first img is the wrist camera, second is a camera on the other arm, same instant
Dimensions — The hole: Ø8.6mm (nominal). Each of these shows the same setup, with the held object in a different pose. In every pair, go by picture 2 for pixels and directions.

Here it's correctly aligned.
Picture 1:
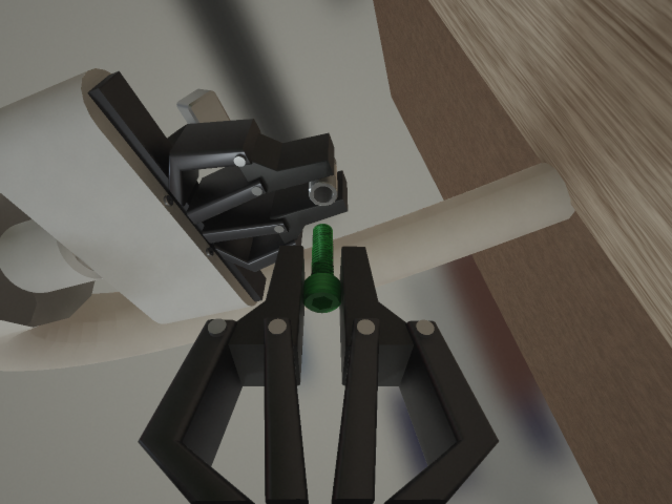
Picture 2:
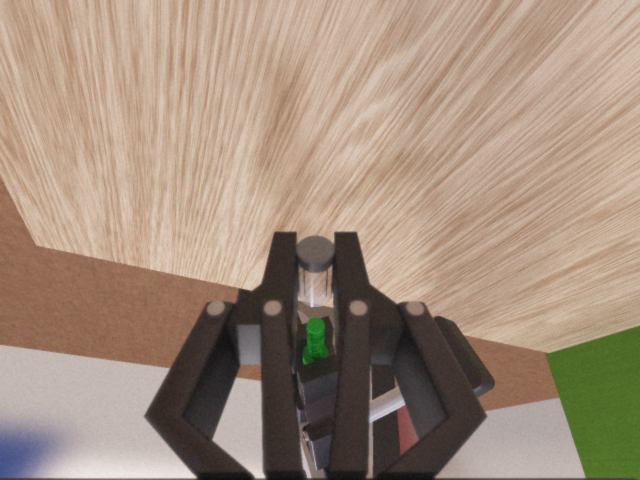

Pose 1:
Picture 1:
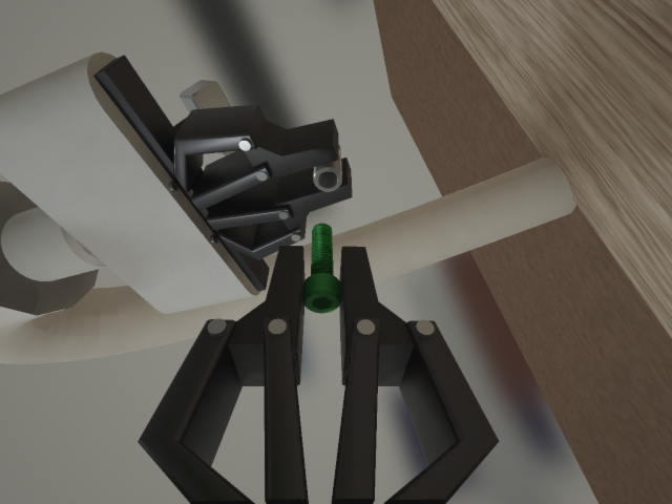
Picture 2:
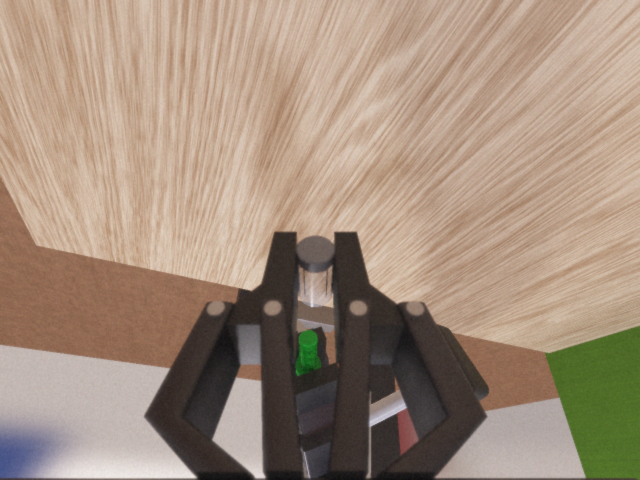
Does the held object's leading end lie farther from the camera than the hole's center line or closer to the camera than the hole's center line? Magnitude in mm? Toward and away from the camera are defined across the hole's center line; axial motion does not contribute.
Closer, 3.5 mm

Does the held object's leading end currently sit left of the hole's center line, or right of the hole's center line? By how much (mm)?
Left, 3.2 mm
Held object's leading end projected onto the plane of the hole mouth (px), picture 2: (307, 301)
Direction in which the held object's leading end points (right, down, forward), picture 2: [0.01, -0.68, -0.74]

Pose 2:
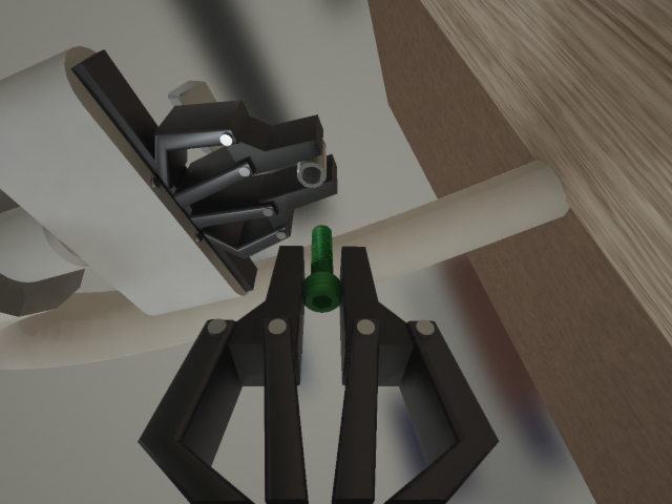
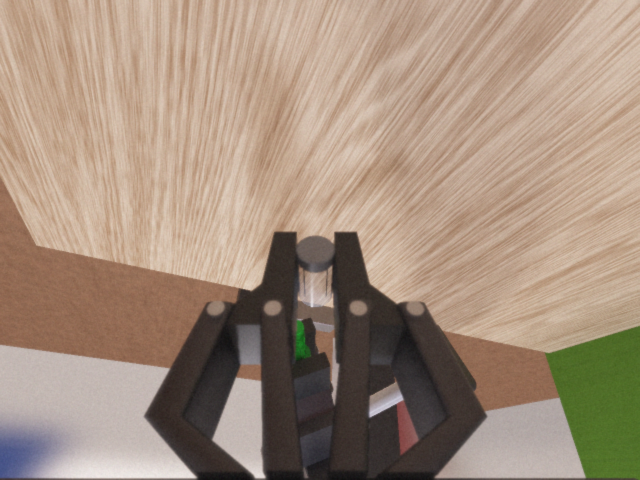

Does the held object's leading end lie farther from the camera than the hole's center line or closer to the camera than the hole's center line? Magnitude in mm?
Farther, 2.0 mm

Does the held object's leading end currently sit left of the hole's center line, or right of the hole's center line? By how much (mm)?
Left, 9.0 mm
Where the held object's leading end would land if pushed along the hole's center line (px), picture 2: (291, 290)
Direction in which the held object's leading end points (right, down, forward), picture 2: [-0.02, -0.67, -0.74]

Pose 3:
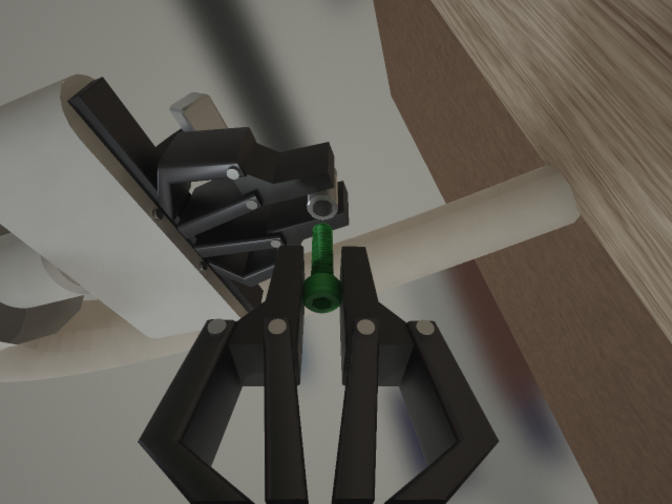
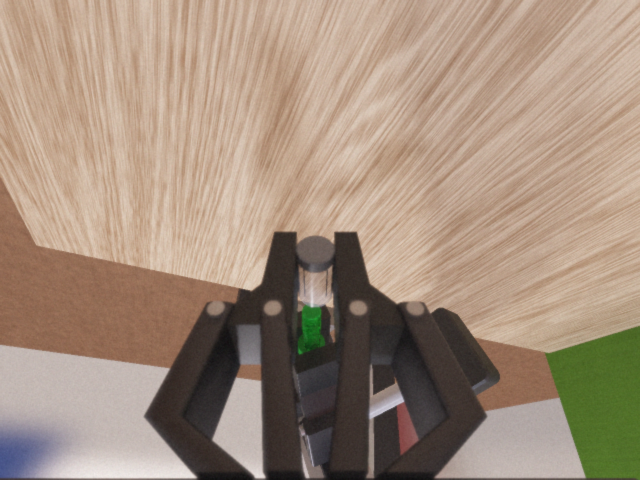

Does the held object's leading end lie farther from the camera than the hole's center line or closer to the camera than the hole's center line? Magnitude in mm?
Closer, 0.6 mm

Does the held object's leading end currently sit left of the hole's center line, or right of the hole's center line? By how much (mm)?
Left, 1.6 mm
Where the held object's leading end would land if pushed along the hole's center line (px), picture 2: (311, 294)
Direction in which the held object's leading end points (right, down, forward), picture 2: [0.01, -0.68, -0.73]
